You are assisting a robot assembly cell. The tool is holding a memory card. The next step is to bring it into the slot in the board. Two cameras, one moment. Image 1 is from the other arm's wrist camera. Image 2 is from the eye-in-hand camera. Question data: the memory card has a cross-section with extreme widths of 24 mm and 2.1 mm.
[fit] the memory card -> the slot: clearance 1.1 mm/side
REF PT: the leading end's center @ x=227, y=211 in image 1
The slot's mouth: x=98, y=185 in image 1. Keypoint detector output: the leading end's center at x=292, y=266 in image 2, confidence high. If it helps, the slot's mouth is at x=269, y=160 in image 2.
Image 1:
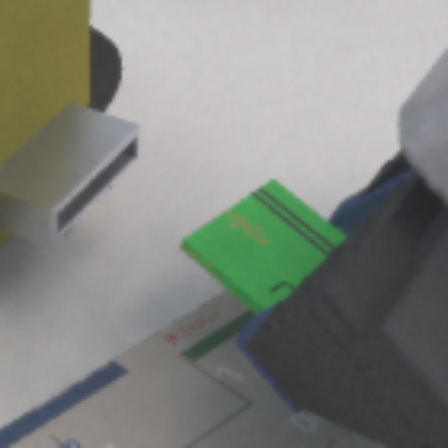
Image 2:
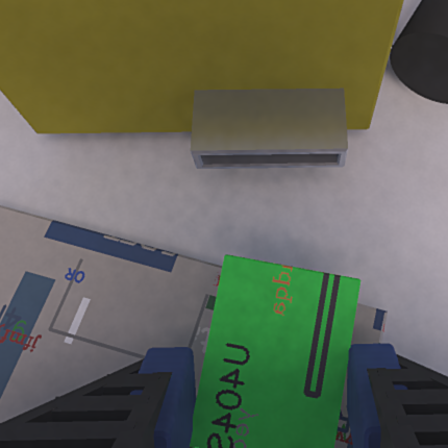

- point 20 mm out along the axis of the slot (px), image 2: x=270, y=262
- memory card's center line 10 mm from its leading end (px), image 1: x=276, y=252
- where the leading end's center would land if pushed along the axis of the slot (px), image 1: x=110, y=172
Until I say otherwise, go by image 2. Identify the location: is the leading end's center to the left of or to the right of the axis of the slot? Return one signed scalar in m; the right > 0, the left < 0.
0.0039
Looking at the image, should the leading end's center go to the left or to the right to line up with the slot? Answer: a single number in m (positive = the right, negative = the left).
-0.0039
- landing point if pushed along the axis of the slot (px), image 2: x=290, y=159
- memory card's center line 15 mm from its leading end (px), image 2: x=277, y=354
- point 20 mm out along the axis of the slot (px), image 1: x=210, y=223
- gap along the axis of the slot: 0.0209 m
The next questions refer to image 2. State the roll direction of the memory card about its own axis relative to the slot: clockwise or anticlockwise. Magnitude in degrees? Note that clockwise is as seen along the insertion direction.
0.0°
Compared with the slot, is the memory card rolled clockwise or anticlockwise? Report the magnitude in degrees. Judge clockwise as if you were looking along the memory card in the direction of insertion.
0.0°
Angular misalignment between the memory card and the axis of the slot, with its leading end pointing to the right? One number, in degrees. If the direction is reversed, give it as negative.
11.0
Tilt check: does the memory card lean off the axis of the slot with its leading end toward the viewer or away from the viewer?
toward
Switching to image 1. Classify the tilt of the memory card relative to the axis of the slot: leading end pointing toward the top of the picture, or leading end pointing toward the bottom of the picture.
up
